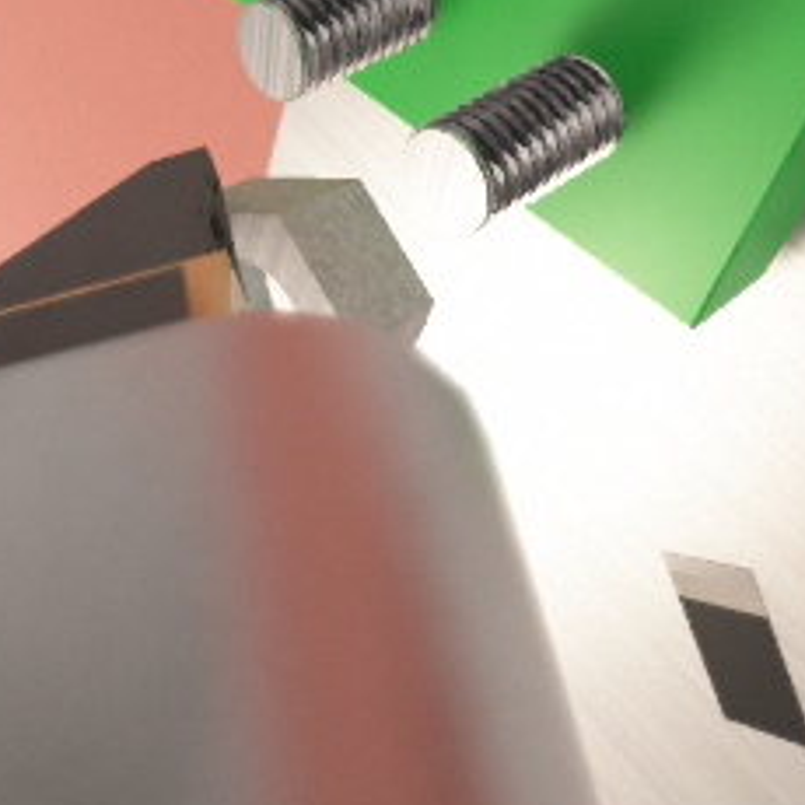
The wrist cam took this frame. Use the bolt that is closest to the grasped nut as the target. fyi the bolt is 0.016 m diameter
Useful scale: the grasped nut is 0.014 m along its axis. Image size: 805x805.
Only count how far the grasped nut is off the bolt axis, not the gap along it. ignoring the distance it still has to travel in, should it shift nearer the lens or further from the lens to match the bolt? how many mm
further from the lens, 6 mm
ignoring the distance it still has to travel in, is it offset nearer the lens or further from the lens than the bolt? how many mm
nearer the lens, 6 mm
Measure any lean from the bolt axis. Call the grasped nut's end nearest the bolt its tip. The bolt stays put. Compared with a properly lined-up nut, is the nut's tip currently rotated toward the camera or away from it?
The tip is rotated 15° away from the camera.
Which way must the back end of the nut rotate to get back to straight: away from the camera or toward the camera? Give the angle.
Away from the camera, 15°
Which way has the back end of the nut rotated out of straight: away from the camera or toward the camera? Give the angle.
Toward the camera, 15°
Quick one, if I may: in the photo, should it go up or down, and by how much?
Up, 4 mm
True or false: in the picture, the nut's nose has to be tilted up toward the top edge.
True
